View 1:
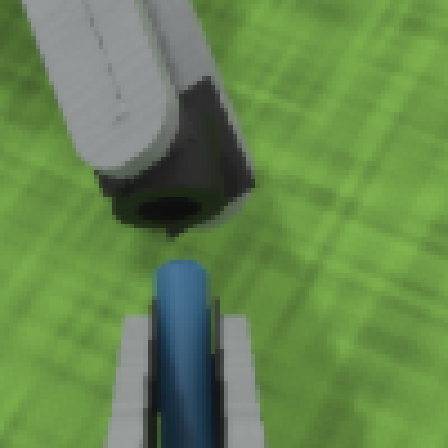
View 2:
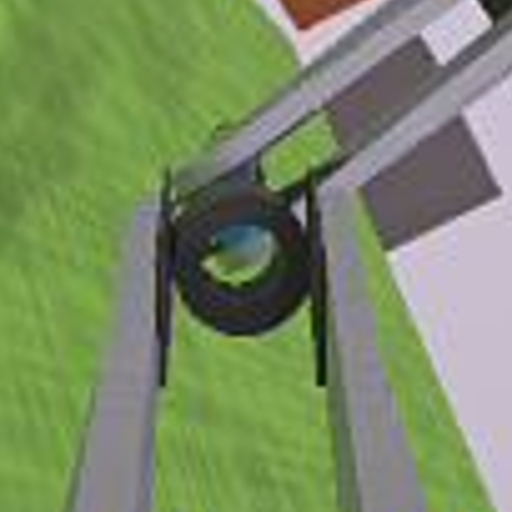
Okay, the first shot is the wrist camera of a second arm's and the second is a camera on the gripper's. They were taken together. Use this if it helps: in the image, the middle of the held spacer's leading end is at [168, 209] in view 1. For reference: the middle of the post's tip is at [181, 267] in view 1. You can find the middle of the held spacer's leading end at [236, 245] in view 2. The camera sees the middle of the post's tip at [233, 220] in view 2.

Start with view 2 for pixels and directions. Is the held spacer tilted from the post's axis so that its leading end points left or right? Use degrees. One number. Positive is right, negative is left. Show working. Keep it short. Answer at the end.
Leading end at [236, 245]
10 mm back along its center line: [241, 258]
If it were straight, that would be at [236, 258]
The difference has a component of 5.5 px right
At about 7.35 px/mm, that's 5.5 / 7.35 = 0.7 mm
Its tail end leans asin(0.7 / 10) = 4° that way, so its leading end points left
=> -4

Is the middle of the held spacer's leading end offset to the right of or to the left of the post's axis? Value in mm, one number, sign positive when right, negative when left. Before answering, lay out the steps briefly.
Leading end at [236, 245], post at [233, 220]
Gap along the axis ≈ 10.6 mm
Pushed straight on, it lands at [236, 231]
Its miss has a component of 2.3 px right
Scale that way ≈ 6.64 px/mm
Offset = 2.3 / 6.64 = 0.3 mm
=> 0.3

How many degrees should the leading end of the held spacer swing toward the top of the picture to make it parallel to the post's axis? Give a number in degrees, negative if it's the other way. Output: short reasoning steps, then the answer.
Leading end at [236, 245]
10 mm back along its center line: [241, 258]
If it were straight, that would be at [236, 258]
The difference has a component of 0.2 px toward the top of the picture
At about 7.39 px/mm, that's 0.2 / 7.39 = 0.0 mm
Its tail end leans asin(0.0 / 10) = 0° that way
=> 0
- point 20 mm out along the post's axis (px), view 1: [176, 157]
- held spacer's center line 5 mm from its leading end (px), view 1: [166, 181]
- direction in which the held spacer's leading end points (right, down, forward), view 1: [0.08, 0.89, -0.46]
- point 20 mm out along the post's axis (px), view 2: [233, 245]
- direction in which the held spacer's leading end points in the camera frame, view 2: [-0.09, 0.02, 1.00]
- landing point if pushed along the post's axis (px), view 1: [170, 269]

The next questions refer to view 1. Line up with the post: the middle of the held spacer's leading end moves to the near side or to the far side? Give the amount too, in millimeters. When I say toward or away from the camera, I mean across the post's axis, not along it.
0.6 mm to the near side
